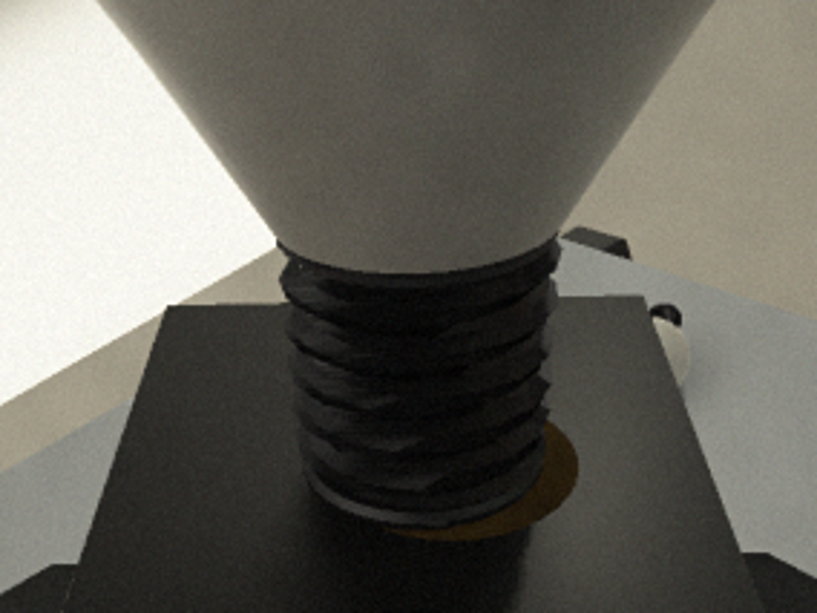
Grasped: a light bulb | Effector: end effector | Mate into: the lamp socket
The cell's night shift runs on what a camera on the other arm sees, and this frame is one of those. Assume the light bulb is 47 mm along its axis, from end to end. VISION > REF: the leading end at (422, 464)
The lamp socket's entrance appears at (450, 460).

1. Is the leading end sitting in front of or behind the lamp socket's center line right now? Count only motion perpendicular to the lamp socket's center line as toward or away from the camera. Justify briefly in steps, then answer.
Leading end at (422, 464), lamp socket at (450, 460)
Gap along the axis ≈ 0.4 mm
Pushed straight in, it lands at (422, 469)
Its miss has a component of 8.6 px toward the viewer
Scale that way ≈ 10.02 px/mm
Offset = 8.6 / 10.02 = 0.9 mm
Final answer: in front

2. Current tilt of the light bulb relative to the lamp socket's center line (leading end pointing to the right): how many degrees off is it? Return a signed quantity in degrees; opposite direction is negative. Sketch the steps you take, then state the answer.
Leading end at (422, 464)
20 mm back along its center line: (414, 72)
If it were straight, that would be at (422, 75)
The difference has a component of 8.1 px to the left
At about 23.05 px/mm, that's 8.1 / 23.05 = 0.4 mm
Its back end leans asin(0.4 / 20) = 1° that way, so its leading end points to the right
Final answer: +1
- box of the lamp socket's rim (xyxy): [323, 394, 578, 539]
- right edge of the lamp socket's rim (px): (578, 461)
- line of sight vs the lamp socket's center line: 56°
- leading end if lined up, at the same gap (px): (450, 455)
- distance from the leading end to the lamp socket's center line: 1.8 mm
